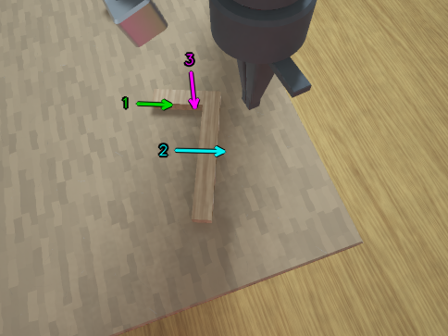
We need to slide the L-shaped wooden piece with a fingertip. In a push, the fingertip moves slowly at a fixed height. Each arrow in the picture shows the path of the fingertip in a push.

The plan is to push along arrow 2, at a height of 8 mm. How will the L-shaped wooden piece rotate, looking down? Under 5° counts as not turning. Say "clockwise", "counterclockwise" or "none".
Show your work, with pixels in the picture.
The push goes from (176, 150) to (223, 151).
In the picture, it goes mostly right.
The center of mass is at (199, 136).
The push's line passes below the center of mass.
Pushing right, below the center of mass, turns it counterclockwise.
Answer: counterclockwise
